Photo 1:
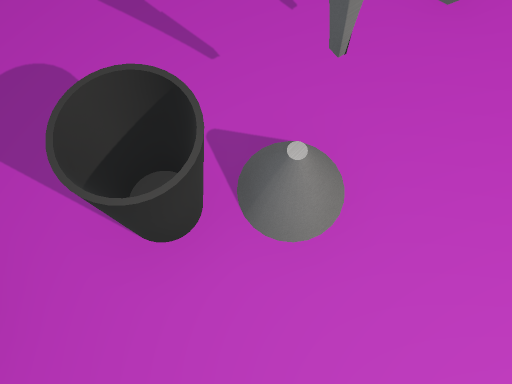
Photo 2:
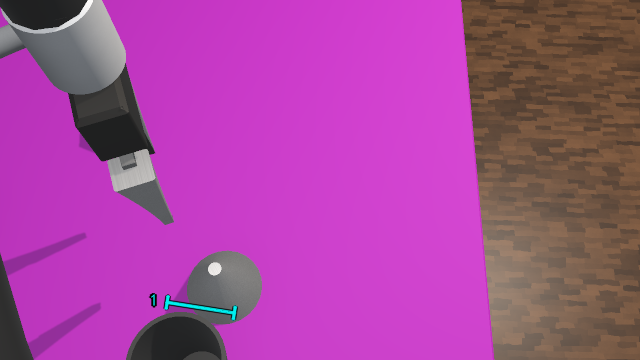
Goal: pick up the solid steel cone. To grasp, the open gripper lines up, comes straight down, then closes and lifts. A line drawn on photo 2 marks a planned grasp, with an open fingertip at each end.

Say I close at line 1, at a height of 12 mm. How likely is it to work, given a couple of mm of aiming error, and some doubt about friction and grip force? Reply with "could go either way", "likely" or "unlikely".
unlikely

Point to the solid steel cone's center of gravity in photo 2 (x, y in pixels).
(221, 281)
